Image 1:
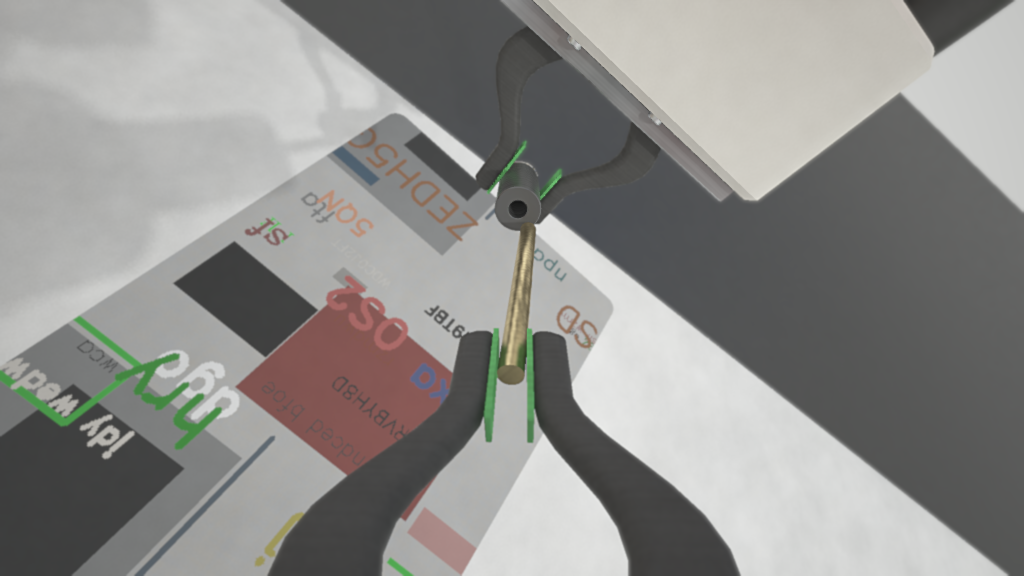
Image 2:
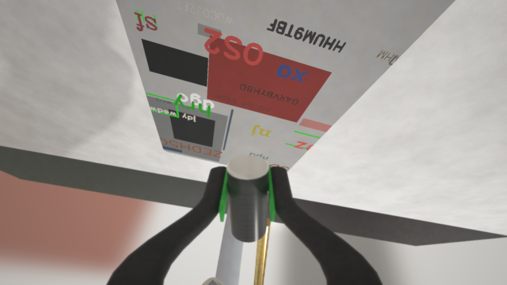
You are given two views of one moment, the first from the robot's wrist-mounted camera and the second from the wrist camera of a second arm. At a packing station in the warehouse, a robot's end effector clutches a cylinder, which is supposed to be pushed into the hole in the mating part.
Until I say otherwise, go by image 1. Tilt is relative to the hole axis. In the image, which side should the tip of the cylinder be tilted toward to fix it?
Left
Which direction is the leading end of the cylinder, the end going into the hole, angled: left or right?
right
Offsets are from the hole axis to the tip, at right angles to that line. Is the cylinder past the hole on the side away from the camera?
Yes
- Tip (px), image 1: (528, 229)
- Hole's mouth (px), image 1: (517, 209)
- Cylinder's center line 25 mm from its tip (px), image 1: (524, 263)
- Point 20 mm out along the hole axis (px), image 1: (516, 233)
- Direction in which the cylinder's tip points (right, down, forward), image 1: [0.08, -0.54, 0.84]
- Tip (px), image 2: (264, 221)
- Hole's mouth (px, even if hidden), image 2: (248, 227)
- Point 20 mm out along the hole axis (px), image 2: (249, 256)
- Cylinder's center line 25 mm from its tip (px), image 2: (261, 255)
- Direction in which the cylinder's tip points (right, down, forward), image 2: [0.04, -0.90, -0.44]
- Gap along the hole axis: 0 mm
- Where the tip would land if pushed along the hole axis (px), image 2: (264, 221)
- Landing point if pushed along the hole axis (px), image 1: (528, 229)
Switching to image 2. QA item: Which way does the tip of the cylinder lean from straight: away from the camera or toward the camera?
The tip leans 2° toward the camera.
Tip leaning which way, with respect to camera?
Toward the camera.
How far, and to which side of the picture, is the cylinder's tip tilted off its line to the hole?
3° to the right
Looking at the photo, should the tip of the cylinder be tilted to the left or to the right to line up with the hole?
To the left.
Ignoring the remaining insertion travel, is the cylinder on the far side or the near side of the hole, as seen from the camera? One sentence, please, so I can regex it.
It is on the far side.
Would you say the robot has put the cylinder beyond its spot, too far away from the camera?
Yes
